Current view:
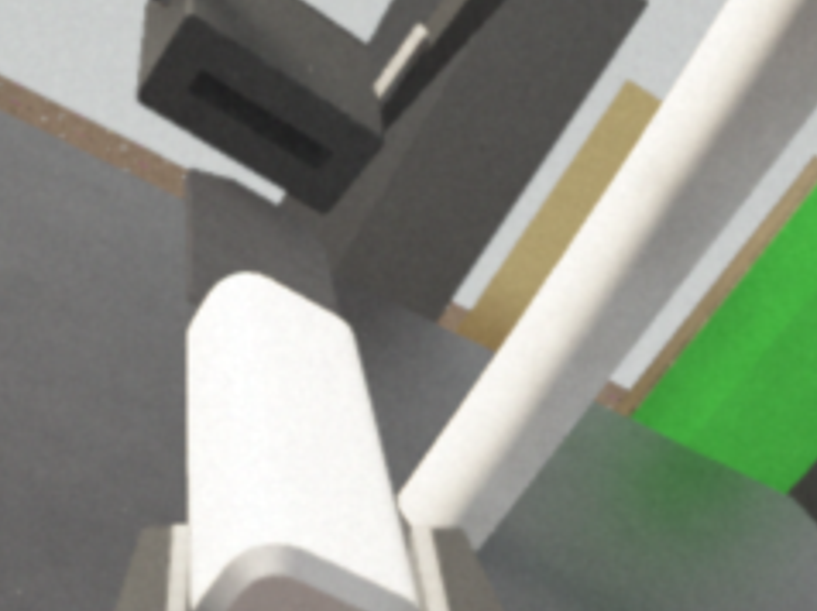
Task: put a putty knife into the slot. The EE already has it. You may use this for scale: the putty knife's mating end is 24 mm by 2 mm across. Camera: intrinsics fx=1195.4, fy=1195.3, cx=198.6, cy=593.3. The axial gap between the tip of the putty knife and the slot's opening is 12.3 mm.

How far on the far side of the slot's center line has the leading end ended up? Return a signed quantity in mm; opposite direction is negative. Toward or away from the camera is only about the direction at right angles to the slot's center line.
5.3

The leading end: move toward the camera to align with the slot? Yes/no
Yes

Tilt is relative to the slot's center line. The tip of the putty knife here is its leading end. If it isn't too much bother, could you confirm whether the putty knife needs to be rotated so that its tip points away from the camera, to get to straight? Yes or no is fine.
No

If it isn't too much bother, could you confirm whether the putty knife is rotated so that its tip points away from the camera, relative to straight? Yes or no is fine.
Yes

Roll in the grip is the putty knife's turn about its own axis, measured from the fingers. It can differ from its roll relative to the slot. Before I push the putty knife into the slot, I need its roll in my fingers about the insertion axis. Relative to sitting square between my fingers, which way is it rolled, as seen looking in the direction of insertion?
Clockwise

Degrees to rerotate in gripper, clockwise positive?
-32°

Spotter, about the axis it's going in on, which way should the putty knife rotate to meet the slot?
Clockwise

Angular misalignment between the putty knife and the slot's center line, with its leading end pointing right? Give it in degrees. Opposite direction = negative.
-2

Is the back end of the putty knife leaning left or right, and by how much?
Right, 2°

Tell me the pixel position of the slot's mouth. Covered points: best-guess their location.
(261, 121)

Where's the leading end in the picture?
(252, 192)

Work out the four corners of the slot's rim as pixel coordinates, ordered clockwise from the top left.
(201, 68), (333, 152), (318, 171), (187, 90)

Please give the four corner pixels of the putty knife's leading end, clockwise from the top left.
(234, 178), (273, 200), (269, 206), (231, 183)

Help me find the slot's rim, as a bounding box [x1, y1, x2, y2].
[187, 68, 333, 171]

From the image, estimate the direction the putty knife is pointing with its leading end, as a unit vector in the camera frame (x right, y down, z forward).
[-0.01, -0.62, 0.78]

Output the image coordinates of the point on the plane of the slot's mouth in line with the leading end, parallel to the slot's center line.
(251, 152)

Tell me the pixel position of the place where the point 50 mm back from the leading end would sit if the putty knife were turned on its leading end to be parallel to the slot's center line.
(256, 395)
